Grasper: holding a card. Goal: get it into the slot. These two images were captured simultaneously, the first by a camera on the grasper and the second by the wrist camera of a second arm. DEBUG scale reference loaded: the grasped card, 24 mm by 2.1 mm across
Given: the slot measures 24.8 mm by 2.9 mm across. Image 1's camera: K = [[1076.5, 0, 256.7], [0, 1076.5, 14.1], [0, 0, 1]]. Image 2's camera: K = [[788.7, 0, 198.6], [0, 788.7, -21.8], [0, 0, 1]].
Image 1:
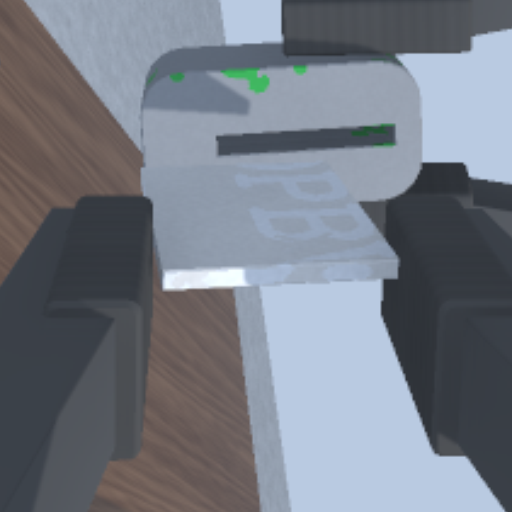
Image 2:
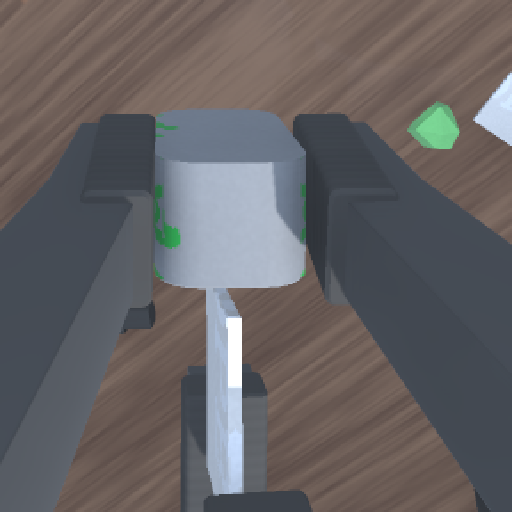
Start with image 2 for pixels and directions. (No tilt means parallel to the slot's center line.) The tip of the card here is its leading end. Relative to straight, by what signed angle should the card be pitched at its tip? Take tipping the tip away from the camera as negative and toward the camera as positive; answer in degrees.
+6°

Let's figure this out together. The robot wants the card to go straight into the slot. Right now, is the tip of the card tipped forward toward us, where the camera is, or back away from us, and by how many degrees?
Back away from us, 6 degrees.

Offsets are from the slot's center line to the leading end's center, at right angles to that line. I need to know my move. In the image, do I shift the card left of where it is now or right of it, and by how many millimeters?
Right of it, 1 mm

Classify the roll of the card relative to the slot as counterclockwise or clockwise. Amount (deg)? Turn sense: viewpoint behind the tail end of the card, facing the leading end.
4° clockwise

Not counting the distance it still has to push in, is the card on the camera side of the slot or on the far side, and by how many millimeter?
On the far side, 10 mm.

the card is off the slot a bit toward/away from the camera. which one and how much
away, 10 mm

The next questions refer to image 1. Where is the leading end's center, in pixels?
[235, 171]

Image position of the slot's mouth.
[306, 140]

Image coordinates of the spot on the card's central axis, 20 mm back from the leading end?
[262, 230]

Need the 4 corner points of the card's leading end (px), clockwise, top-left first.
[140, 166], [326, 161], [326, 176], [140, 182]

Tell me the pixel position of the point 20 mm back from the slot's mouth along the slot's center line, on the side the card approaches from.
[322, 190]

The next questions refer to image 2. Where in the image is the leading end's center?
[222, 292]

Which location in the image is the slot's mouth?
[227, 244]

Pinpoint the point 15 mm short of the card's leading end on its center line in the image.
[222, 391]

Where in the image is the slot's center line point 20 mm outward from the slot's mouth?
[226, 380]

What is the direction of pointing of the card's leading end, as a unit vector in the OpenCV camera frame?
[0.00, -0.99, 0.11]

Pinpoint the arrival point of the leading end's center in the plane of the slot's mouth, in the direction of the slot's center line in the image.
[222, 222]

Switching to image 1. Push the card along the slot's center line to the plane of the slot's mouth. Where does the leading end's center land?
[232, 145]

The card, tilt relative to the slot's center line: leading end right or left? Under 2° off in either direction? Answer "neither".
left

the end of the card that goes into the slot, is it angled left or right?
left
